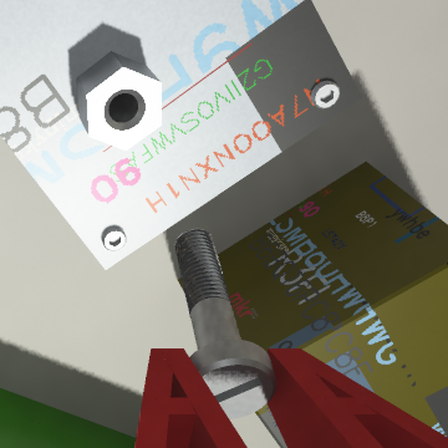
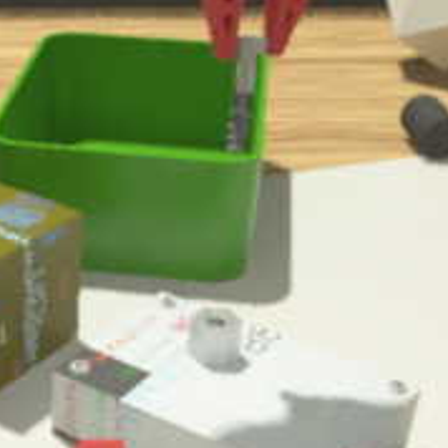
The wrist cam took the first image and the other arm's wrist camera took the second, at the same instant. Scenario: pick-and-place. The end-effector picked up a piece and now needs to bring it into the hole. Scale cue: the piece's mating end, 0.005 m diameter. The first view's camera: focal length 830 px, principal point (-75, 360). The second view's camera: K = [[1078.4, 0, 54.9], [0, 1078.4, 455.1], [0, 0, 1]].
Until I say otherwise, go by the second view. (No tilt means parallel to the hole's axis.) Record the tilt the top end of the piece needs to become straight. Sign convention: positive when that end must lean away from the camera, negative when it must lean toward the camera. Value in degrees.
-12°
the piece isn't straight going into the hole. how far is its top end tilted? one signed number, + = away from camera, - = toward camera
+12°
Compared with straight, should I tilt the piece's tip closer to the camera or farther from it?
Farther from the camera.
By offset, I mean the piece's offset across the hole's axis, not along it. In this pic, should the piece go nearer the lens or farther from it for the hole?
Nearer
